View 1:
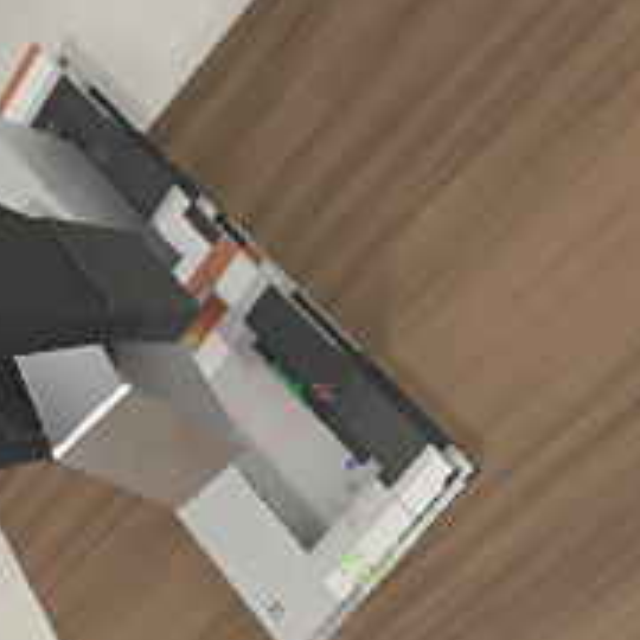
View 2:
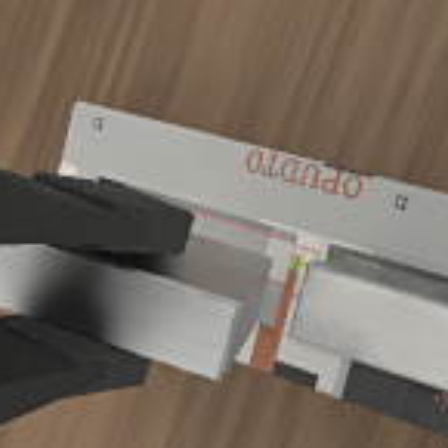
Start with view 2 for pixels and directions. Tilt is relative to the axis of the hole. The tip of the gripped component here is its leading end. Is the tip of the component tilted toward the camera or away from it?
away
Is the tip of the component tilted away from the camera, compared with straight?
Yes
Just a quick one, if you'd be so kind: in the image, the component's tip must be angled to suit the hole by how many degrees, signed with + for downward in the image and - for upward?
+15°
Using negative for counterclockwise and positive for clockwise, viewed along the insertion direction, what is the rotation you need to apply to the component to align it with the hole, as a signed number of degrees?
-4°
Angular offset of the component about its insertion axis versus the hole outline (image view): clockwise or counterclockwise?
clockwise
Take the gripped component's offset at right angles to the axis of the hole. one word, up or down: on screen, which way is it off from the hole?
down
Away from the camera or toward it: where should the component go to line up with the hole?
Away from it
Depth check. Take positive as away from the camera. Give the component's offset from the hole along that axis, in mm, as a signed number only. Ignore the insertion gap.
-6
